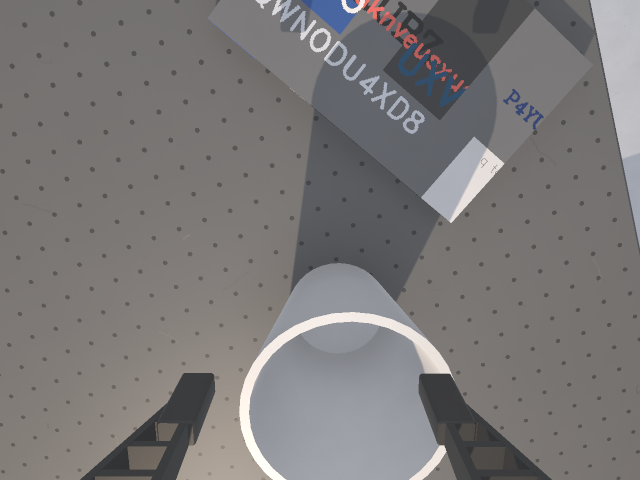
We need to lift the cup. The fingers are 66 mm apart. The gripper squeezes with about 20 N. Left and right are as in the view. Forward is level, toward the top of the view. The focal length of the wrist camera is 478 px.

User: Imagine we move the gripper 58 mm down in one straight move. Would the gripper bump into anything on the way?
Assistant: Yes.

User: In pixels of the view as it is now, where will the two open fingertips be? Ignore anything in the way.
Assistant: (242, 313) and (391, 313)

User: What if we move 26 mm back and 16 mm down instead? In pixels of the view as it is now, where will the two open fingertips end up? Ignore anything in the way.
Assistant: (227, 421) and (406, 422)

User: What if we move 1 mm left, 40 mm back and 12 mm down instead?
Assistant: (224, 464) and (403, 464)
